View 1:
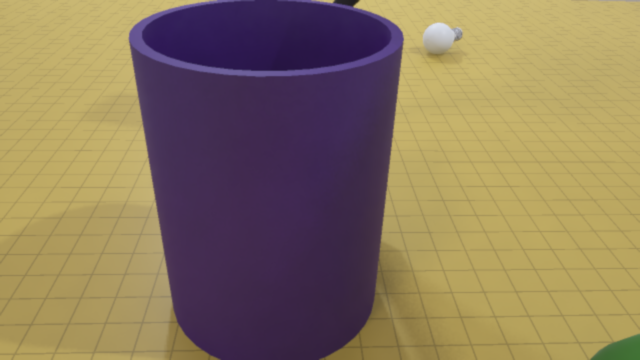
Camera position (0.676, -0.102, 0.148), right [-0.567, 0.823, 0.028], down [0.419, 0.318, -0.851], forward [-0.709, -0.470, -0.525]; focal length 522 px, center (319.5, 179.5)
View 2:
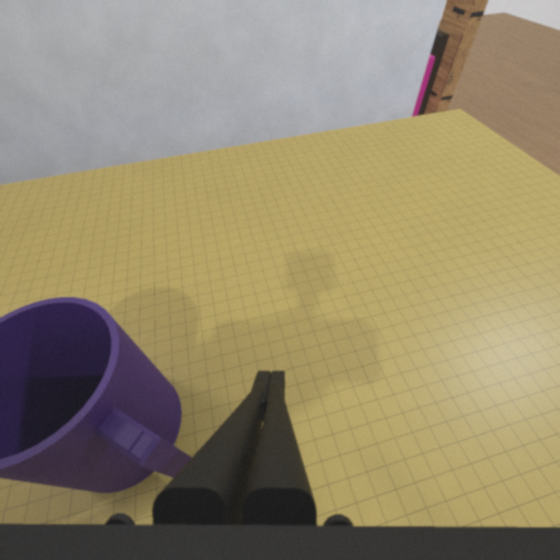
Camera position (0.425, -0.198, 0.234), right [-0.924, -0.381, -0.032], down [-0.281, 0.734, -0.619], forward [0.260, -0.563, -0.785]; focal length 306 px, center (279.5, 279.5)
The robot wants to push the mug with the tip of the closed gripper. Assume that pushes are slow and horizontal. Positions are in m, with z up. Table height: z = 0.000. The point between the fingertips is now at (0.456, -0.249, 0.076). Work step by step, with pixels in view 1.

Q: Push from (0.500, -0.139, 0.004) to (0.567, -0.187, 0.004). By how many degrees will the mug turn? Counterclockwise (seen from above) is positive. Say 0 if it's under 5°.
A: Center of mass: (284, 186)
Path: (476, 267) to (287, 314)
Looking along the push, its line passes 0.023 m left of the center of mass.
Pushing on the left turns it clockwise.
Answer: -34
